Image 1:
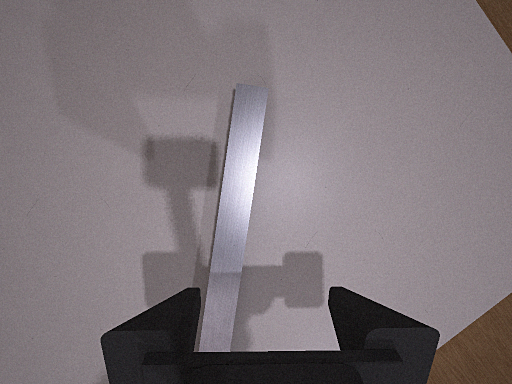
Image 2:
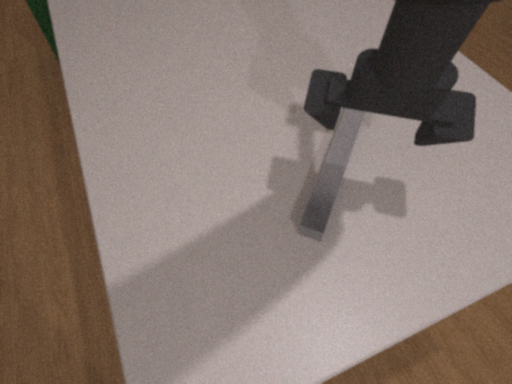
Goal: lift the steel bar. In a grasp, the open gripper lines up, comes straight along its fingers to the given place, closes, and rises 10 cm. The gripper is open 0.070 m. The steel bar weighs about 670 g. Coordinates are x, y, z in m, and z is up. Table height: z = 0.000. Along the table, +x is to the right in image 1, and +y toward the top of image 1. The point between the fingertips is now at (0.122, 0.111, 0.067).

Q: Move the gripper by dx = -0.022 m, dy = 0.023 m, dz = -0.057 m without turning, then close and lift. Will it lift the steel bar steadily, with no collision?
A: Yes.

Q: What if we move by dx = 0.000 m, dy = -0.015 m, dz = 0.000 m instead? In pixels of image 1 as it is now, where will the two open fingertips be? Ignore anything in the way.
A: (201, 324) and (328, 322)

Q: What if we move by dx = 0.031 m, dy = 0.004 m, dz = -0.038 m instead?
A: (255, 266) and (357, 265)

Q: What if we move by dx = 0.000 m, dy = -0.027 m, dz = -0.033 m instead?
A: (209, 314) and (313, 313)

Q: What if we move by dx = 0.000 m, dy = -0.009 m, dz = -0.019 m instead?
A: (206, 298) and (319, 297)
